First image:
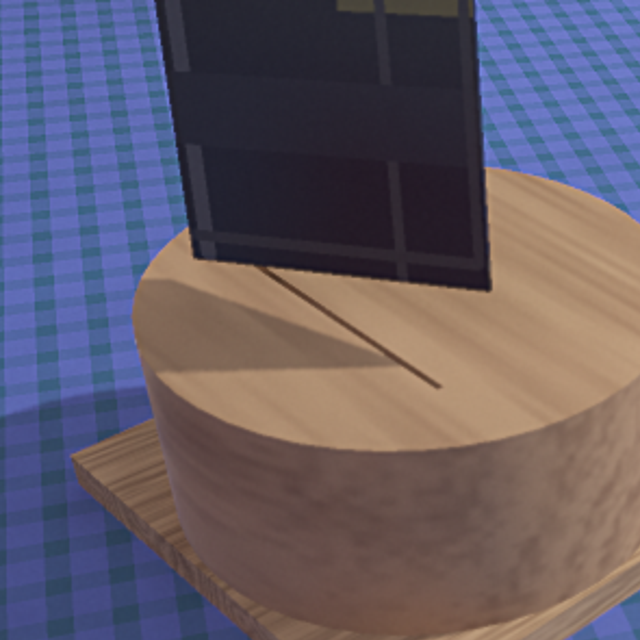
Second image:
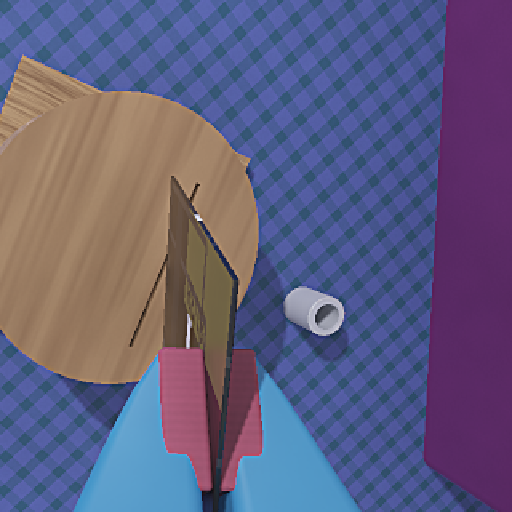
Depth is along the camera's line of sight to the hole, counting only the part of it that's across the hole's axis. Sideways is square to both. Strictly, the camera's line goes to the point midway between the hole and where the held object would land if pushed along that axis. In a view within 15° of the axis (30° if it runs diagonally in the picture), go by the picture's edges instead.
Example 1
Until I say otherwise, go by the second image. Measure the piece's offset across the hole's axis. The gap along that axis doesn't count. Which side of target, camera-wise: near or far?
Near.
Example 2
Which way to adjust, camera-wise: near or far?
Far.
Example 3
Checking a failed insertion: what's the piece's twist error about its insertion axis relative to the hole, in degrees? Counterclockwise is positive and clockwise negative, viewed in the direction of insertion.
22.7°
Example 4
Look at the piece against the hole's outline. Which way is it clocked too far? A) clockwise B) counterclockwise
B
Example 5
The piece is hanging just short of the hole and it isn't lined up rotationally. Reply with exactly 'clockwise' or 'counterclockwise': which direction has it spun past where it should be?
counterclockwise
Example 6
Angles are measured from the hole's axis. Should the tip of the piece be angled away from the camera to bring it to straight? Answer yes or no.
no
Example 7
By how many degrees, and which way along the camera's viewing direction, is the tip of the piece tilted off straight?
7.9° away from the camera
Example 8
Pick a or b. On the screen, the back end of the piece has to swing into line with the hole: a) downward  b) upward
b
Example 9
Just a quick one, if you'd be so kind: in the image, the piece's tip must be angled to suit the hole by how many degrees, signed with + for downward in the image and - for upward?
+13.5°
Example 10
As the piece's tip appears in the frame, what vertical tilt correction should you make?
Tip tilted down
